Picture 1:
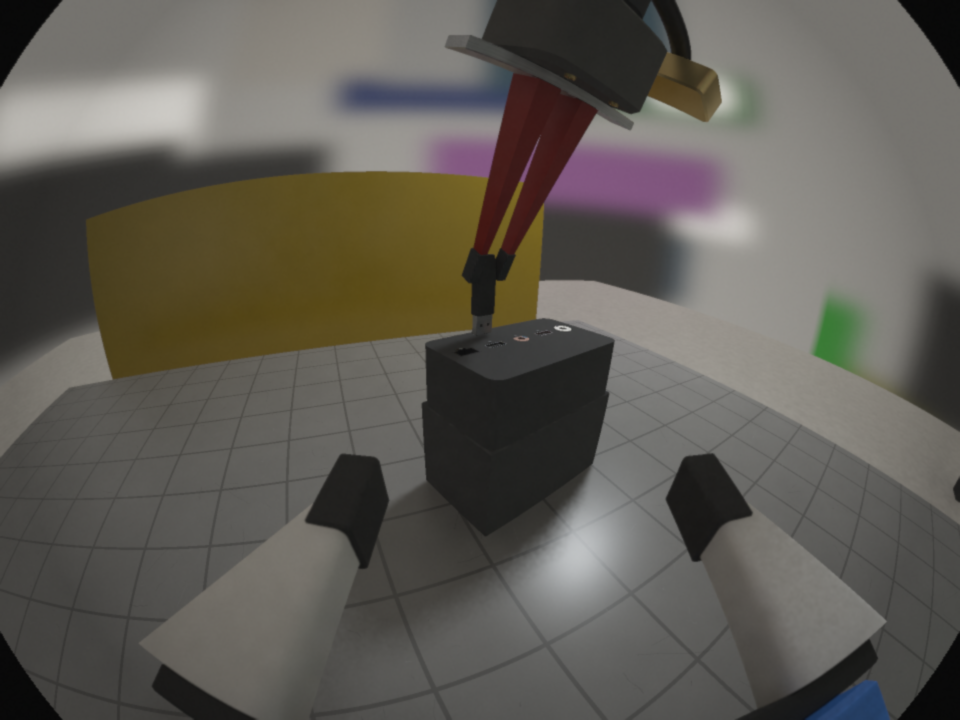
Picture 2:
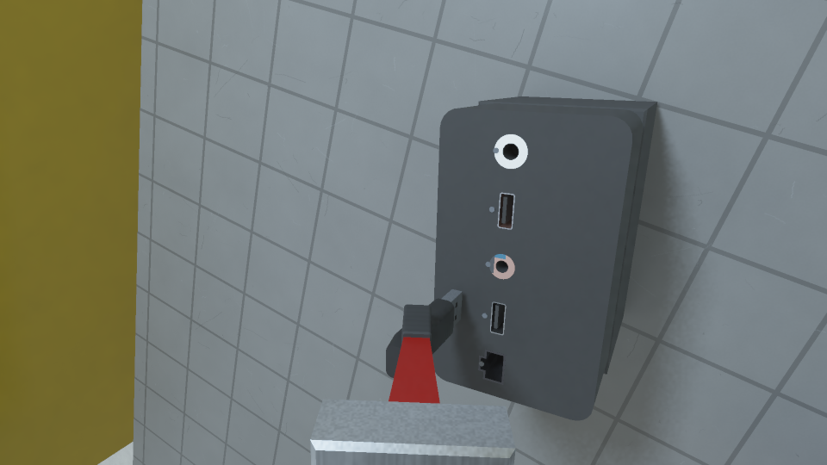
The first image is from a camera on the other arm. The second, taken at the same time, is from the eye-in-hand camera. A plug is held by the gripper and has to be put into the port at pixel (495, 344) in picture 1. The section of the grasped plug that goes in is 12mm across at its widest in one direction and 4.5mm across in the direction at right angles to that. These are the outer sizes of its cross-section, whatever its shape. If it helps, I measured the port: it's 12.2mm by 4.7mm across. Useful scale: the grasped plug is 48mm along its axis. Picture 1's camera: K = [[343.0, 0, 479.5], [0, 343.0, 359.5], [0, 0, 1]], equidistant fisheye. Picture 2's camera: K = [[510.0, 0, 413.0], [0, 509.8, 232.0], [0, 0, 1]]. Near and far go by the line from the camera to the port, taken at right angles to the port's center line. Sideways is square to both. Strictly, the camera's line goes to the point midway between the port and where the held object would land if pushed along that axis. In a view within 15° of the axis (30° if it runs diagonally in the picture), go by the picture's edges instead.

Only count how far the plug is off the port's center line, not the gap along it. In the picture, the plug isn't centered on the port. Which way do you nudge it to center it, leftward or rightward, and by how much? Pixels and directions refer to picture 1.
Rightward, 8.5 mm

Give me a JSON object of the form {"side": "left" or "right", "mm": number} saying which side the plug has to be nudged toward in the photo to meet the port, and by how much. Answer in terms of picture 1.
{"side": "right", "mm": 8.5}

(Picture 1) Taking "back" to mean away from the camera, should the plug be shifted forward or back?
forward
